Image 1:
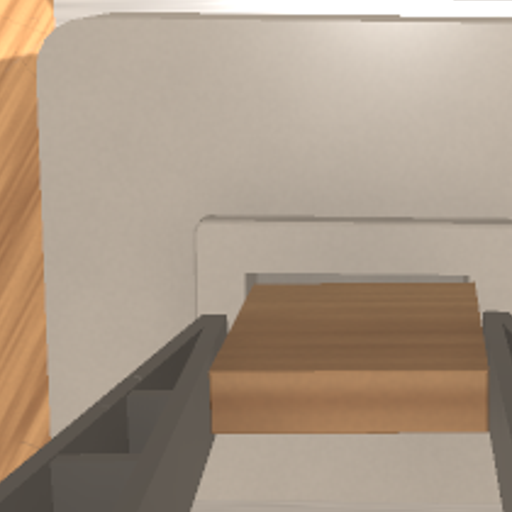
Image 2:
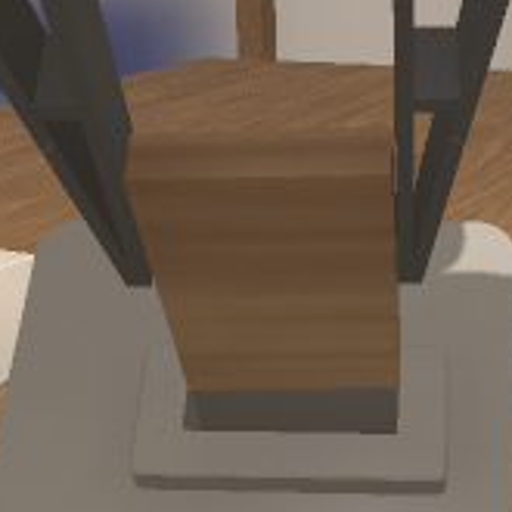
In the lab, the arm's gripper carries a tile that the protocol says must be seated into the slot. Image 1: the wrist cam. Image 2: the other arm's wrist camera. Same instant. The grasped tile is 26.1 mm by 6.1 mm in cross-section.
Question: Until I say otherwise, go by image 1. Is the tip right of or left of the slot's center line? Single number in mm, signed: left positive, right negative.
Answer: -1
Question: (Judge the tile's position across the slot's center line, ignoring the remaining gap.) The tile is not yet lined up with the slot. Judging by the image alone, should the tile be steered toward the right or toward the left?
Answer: Toward the left
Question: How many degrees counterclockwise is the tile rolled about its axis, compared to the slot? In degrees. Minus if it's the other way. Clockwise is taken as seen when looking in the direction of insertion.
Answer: 1
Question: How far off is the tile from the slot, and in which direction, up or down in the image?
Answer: 1 mm up
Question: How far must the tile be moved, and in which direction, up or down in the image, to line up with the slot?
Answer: 1 mm down
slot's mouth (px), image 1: (357, 303)
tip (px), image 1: (364, 307)
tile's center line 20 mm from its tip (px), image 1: (357, 350)
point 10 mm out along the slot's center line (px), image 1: (355, 322)
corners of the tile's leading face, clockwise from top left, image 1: (253, 283), (475, 281), (475, 332), (255, 333)
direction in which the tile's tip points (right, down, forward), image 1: [0.02, -0.23, 0.97]
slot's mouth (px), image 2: (291, 406)
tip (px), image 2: (295, 369)
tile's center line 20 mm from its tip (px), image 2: (278, 272)
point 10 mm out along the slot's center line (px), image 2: (284, 365)
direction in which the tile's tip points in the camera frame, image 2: [0.07, 0.52, 0.85]
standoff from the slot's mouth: 7 mm
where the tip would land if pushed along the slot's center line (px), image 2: (299, 399)
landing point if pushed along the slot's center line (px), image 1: (365, 294)
